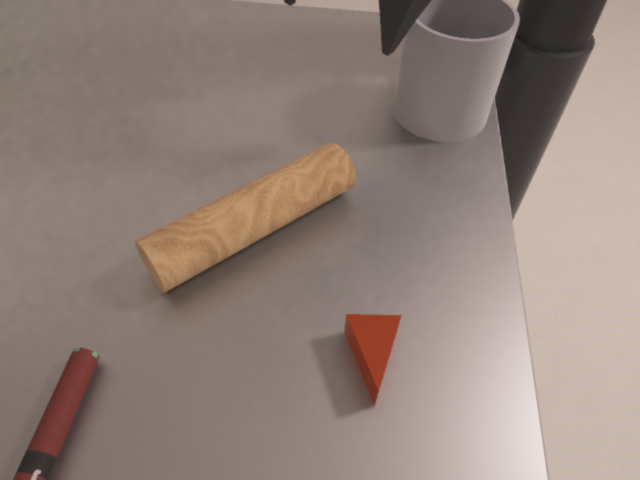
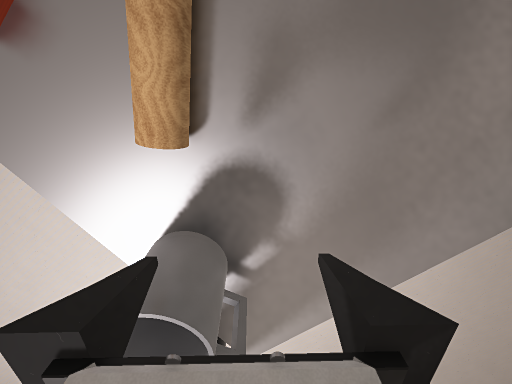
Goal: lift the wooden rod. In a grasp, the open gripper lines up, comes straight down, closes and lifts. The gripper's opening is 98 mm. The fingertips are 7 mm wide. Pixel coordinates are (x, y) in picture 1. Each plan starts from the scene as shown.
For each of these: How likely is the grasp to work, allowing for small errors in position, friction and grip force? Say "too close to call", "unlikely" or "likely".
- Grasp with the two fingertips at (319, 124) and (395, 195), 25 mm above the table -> unlikely
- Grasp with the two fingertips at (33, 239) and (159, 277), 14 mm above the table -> unlikely
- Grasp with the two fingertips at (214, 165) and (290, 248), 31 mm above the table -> too close to call
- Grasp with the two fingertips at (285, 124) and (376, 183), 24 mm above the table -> unlikely
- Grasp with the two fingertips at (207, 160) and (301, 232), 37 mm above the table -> unlikely
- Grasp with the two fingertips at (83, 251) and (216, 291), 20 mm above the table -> unlikely
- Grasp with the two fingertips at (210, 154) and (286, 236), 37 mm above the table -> unlikely
